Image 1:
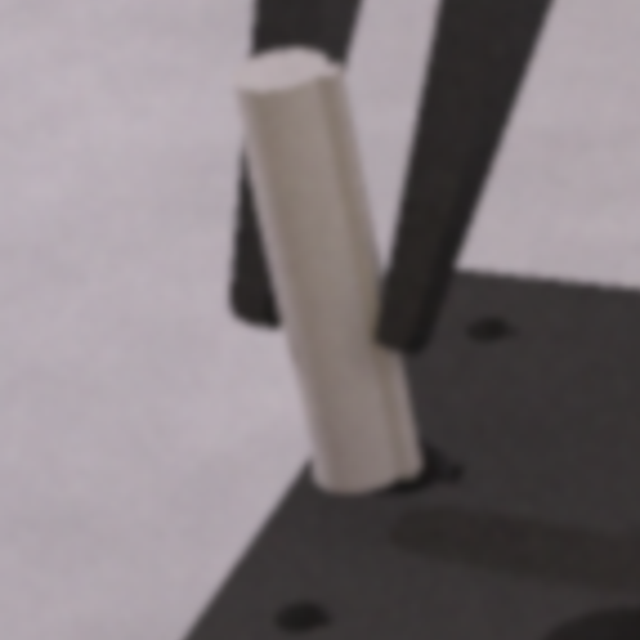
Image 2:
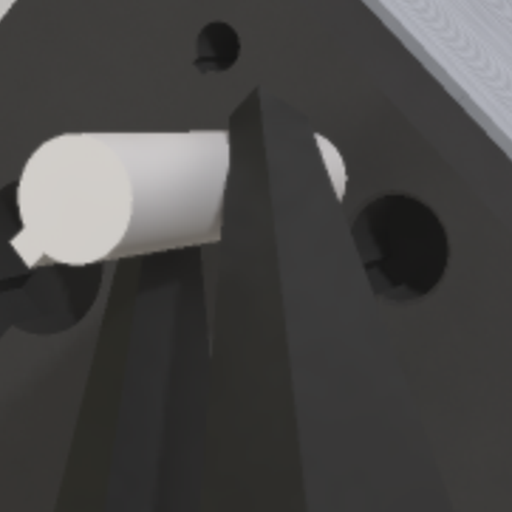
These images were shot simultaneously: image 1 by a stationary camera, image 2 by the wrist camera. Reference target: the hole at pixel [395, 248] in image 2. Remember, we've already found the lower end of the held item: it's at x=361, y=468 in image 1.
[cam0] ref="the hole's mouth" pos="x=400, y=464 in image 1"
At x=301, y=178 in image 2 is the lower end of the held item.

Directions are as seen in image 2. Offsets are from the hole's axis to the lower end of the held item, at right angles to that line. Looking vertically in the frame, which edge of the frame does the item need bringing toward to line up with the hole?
The bottom edge

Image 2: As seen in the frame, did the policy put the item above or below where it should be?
Above

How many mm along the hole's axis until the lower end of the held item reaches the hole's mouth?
8.7 mm

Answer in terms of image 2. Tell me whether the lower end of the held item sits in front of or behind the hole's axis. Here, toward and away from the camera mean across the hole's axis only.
Behind

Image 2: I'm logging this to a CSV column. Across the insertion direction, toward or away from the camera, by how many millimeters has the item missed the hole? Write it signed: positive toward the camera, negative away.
-7.6

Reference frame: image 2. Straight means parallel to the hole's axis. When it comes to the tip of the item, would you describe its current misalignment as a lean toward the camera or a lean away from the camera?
Away

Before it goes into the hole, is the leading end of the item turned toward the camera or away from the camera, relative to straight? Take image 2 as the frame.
away

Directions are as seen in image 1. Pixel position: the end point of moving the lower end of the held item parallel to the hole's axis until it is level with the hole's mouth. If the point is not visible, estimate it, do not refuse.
x=366, y=518

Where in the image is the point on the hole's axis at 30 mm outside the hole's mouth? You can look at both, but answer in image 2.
x=302, y=277

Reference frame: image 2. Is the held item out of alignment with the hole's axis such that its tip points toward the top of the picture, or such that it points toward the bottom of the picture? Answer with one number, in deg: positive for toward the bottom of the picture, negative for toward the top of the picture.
1

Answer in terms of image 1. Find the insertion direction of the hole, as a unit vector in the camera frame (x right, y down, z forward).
[0.02, 0.83, 0.55]

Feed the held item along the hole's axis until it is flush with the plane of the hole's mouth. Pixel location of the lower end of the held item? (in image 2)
x=327, y=173

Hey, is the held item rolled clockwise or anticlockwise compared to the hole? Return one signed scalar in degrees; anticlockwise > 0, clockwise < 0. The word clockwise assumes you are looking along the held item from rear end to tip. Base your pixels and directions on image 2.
-2

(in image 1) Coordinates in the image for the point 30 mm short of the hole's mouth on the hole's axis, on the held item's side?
x=381, y=292

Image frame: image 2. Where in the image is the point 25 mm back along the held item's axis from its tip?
x=228, y=184

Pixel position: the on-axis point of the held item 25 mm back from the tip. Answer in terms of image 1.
x=329, y=317
